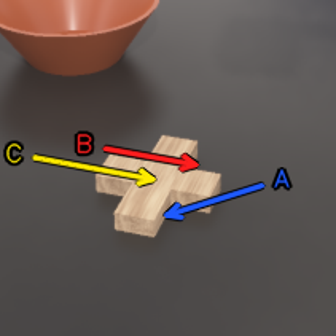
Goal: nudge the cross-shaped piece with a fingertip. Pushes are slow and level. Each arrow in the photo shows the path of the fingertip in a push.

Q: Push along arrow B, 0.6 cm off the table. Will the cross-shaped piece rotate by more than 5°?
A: Yes.
